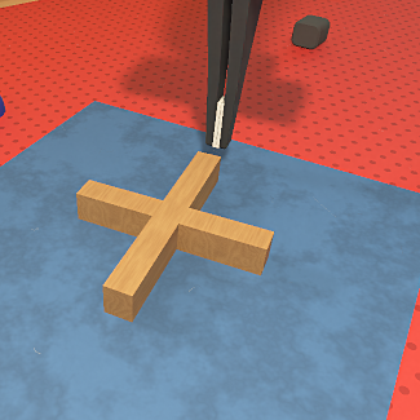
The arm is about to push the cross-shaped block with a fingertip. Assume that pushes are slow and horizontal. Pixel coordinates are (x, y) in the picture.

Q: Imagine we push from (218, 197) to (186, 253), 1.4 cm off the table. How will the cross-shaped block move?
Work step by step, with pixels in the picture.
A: In the picture, it goes mostly down.
The center of mass is at (169, 224). Projected to the push's height, it's at (170, 220).
The push's line passes right of the center of mass.
Pushing down, right of the center of mass, turns it clockwise.
Answer: It slides, and turns clockwise by about 20° (seen from above).
